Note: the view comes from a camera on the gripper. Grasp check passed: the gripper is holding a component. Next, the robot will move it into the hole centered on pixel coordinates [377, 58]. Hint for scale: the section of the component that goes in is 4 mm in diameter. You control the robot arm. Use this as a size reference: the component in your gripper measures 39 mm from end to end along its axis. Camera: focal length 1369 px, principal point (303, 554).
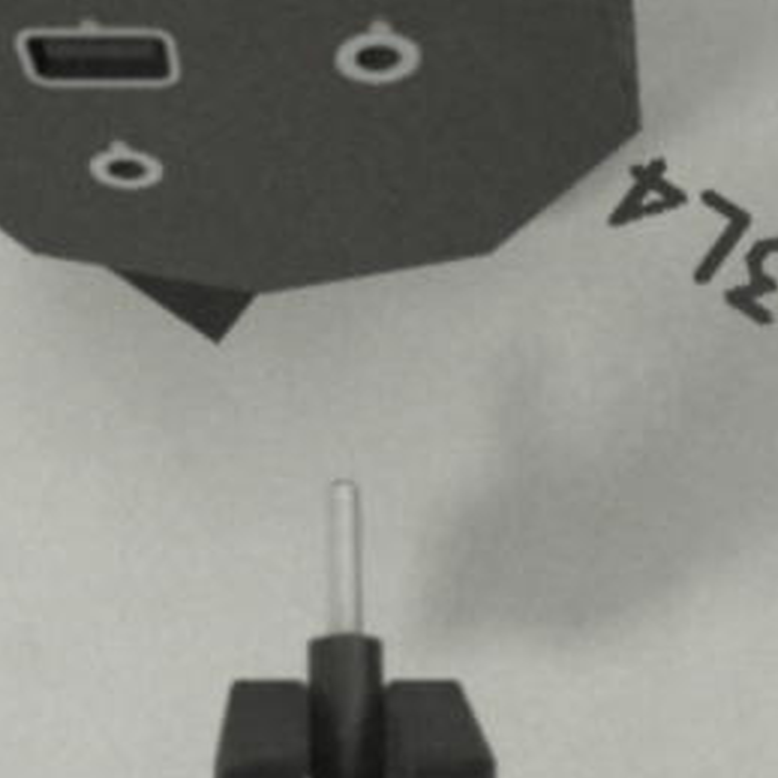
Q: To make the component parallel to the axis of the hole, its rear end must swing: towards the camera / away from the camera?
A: Away
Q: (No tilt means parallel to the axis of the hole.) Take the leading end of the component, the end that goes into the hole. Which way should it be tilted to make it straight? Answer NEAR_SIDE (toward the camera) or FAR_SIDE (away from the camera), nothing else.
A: NEAR_SIDE
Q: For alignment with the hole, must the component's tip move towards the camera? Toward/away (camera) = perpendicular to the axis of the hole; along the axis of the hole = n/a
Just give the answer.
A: Yes
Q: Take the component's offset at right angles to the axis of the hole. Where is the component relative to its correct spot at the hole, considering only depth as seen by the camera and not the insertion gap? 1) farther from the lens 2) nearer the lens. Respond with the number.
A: 1
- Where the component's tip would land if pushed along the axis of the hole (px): (340, 189)
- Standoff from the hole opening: 36.4 mm
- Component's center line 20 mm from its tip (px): (345, 660)
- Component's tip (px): (342, 484)
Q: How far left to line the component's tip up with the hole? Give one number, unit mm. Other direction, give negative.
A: -4.2
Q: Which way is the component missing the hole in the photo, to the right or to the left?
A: It's missing it to the left.
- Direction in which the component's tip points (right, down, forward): [-0.01, -0.96, 0.28]
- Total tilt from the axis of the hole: 3°
